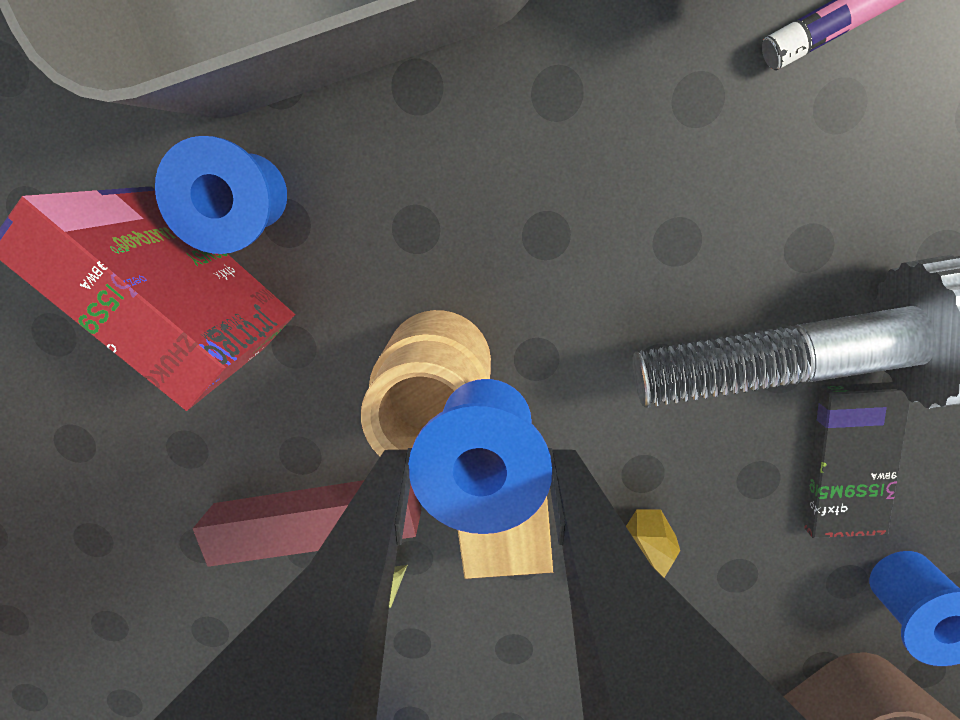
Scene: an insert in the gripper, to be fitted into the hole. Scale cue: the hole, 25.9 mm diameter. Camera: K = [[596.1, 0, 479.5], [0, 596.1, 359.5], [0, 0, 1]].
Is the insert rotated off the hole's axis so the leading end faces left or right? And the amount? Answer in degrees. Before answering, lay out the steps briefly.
Leading end at (486,420)
30 mm back along its center line: (479,472)
If it were straight, that would be at (484,472)
The difference has a component of 4.5 px left
At about 4.16 px/mm, that's 4.5 / 4.16 = 1.1 mm
Its tail end leans asin(1.1 / 30) = 2° that way, so its leading end points right
So: 2° right
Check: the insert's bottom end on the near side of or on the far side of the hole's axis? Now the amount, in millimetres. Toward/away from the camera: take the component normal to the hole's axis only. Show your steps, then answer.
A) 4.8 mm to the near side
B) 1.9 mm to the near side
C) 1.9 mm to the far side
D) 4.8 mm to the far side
Leading end at (486,420), hole at (420,420)
Gap along the axis ≈ 3.2 mm
Pushed straight in, it lands at (486,416)
Its miss has a component of 15.1 px to the near side
Scale that way ≈ 3.12 px/mm
Offset = 15.1 / 3.12 = 4.8 mm
So: A
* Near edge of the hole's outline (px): (427,379)
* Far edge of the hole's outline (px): (415,458)
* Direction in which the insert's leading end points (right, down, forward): [0.07, -0.32, 0.95]
